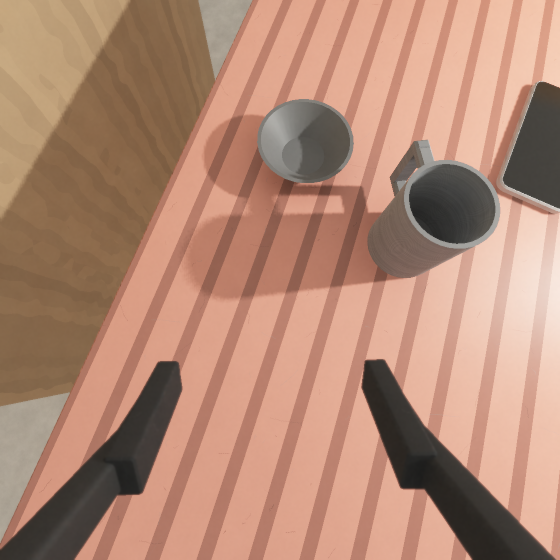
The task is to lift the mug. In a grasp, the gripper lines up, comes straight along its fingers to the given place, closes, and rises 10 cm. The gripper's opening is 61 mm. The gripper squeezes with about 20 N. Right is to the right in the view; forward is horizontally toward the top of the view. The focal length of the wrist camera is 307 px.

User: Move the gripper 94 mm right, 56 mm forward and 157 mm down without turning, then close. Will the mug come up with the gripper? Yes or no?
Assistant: No

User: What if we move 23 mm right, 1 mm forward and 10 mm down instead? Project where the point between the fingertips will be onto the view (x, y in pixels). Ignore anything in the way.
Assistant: [335, 370]

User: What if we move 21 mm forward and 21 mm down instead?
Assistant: [272, 318]

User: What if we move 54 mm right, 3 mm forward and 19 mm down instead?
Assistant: [405, 362]
